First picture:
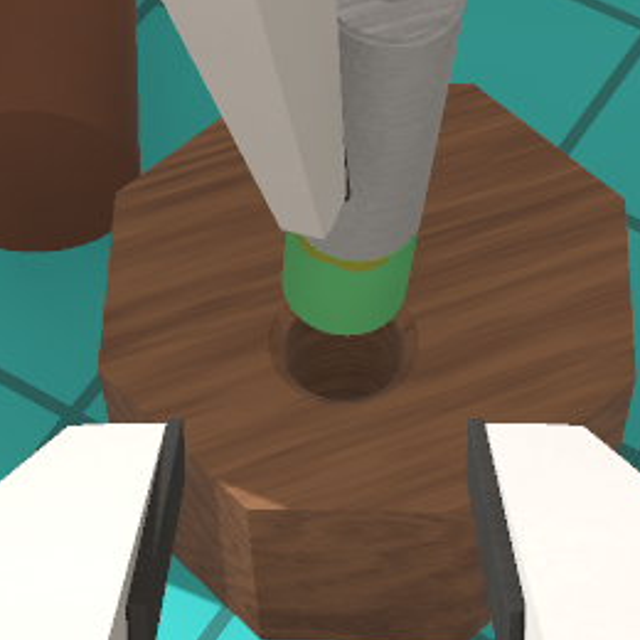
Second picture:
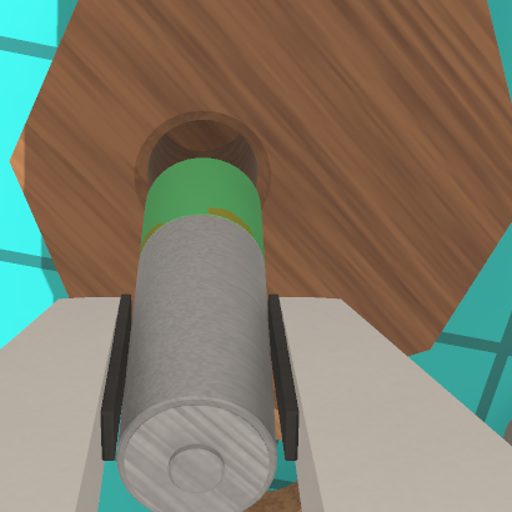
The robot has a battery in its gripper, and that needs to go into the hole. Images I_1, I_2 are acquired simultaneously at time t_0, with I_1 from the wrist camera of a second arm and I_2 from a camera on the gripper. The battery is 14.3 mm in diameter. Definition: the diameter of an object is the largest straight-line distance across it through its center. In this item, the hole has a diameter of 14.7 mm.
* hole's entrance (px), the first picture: x=343, y=341
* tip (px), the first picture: x=343, y=284
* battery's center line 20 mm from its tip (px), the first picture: x=359, y=179
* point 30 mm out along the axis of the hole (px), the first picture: x=340, y=181
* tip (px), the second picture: x=203, y=209
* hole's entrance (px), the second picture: x=202, y=177
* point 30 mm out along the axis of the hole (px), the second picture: x=202, y=268
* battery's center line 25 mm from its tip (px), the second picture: x=200, y=316
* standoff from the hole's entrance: 11.5 mm
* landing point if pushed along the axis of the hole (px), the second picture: x=203, y=178
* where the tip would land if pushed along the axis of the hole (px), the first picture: x=344, y=340
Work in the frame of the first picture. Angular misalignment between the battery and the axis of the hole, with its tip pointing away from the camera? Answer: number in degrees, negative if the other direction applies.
3
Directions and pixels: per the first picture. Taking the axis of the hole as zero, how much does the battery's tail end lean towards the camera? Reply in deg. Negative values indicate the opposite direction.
3
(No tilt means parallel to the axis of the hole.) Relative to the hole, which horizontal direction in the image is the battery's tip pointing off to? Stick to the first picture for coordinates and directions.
Left
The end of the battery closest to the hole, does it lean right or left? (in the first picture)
It leans left.
